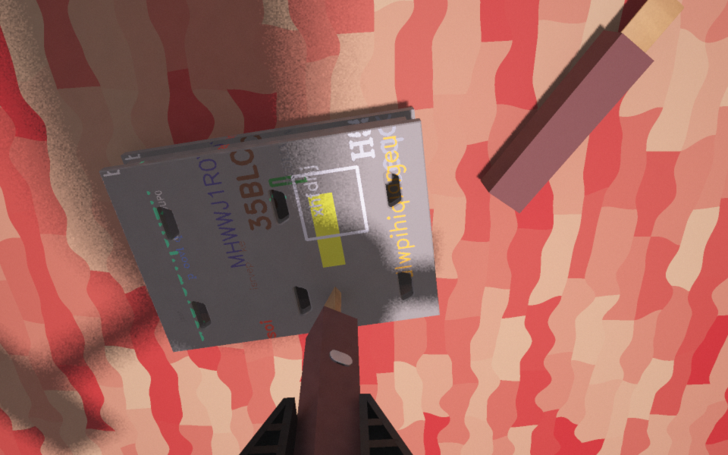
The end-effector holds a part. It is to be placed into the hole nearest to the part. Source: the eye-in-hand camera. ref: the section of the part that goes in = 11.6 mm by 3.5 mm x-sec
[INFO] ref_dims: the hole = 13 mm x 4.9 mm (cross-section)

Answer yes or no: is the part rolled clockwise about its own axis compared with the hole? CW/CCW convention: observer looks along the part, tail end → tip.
yes
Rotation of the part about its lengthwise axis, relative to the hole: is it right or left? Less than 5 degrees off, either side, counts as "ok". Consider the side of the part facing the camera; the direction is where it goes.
right
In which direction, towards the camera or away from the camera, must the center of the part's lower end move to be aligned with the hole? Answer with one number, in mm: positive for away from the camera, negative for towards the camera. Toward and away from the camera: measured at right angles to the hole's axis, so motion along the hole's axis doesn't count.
3.2
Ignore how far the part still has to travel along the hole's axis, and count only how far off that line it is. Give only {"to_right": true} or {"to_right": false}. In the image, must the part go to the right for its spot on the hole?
{"to_right": false}
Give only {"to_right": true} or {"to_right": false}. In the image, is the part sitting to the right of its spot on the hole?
{"to_right": true}
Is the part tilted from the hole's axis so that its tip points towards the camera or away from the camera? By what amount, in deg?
0.4 degrees towards
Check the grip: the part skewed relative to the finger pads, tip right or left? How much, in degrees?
0.0 degrees
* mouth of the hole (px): [302, 300]
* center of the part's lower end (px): [332, 299]
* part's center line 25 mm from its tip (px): [330, 342]
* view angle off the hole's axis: 34.6 degrees
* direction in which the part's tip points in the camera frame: [-0.03, -0.44, 0.90]
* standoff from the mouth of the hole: 2.0 mm
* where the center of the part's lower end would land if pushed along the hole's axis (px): [332, 296]
